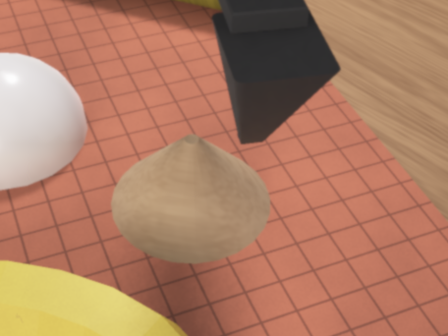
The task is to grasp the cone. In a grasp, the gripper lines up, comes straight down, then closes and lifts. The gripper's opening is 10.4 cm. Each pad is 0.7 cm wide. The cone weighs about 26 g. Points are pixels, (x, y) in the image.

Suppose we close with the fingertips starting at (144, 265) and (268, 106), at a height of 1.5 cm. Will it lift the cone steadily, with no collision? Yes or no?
No
